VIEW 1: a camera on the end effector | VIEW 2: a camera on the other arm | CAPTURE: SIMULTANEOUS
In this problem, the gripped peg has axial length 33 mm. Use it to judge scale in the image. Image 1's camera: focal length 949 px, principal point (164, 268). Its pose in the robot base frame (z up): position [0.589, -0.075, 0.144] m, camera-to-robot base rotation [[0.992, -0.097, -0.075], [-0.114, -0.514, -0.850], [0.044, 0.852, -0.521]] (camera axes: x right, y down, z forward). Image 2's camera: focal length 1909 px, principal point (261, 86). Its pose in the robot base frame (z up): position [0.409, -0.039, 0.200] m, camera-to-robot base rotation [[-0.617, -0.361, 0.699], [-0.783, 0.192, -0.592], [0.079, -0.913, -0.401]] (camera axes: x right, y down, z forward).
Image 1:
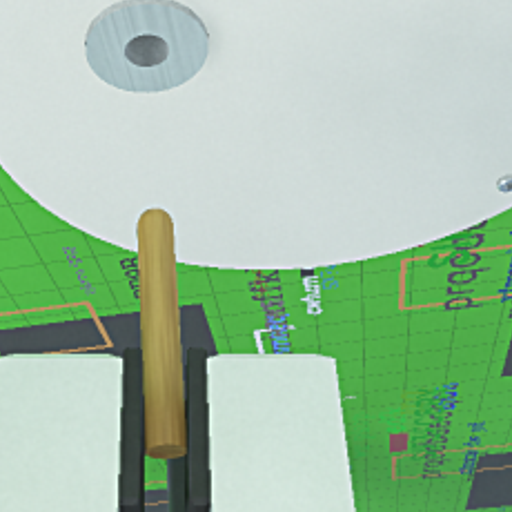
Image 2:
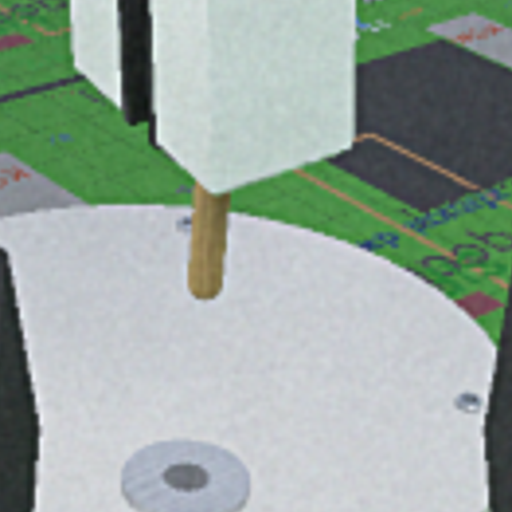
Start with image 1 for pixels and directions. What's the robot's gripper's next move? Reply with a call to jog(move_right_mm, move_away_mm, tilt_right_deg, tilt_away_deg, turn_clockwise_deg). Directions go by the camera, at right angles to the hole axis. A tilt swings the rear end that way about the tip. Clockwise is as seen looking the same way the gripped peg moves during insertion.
jog(0.0, -0.6, 0, 0, 0)
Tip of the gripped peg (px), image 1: (154, 211)
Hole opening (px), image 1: (147, 51)
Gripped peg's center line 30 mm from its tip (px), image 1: (165, 428)
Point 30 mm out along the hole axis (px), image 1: (155, 221)
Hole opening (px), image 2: (186, 477)
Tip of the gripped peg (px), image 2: (203, 298)
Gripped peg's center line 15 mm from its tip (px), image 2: (212, 195)
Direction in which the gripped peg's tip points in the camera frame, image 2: [-0.08, 0.91, 0.40]
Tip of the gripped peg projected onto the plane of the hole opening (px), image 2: (190, 475)
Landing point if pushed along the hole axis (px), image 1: (147, 54)
